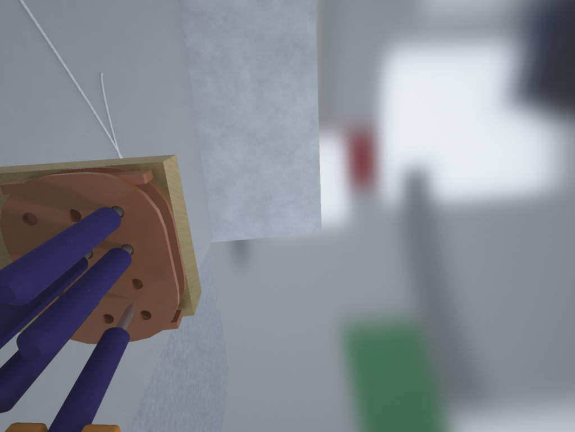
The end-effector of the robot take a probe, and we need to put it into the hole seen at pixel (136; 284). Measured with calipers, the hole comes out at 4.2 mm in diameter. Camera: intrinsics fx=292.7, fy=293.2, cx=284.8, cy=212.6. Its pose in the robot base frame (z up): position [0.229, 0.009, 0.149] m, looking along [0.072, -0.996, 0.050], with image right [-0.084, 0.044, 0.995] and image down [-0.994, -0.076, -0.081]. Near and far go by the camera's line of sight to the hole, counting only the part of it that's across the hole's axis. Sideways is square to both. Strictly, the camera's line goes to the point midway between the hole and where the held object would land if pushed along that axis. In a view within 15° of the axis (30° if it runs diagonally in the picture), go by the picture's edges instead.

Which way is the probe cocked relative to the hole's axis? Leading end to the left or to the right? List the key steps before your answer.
Leading end at [134, 302]
30 mm back along its center line: [93, 382]
If it were straight, that would be at [84, 377]
The difference has a component of 10.2 px to the right
At about 4.21 px/mm, that's 10.2 / 4.21 = 2.4 mm
Its back end leans asin(2.4 / 30) = 5° that way, so its leading end points to the left
=> left

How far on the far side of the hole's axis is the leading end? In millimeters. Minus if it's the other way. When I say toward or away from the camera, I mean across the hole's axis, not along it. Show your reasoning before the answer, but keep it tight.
Leading end at [134, 302], hole at [136, 284]
Gap along the axis ≈ 1.2 mm
Pushed straight in, it lands at [135, 299]
Its miss has a component of 14.7 px further from the camera
Scale that way ≈ 2.49 px/mm
Offset = 14.7 / 2.49 = 5.9 mm
=> 5.9

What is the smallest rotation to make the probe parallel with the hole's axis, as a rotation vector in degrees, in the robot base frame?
[-2, -1, -4]

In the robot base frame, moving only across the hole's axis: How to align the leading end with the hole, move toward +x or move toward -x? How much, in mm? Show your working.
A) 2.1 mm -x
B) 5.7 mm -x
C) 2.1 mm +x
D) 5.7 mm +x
Move to the right ≈ -2.7 mm, along [-0.59, -0.26, 0.76]
Move further from the camera ≈ -5.9 mm, along [-0.70, -0.31, -0.65]
x: -2.7 × -0.59 + -5.9 × -0.7 = 5.7 mm
=> D

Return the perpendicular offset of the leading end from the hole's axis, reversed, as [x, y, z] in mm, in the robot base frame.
[5.7, 2.6, 1.8]
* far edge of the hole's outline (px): [133, 288]
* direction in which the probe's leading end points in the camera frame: [-0.12, -0.40, 0.91]
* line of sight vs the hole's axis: 39°
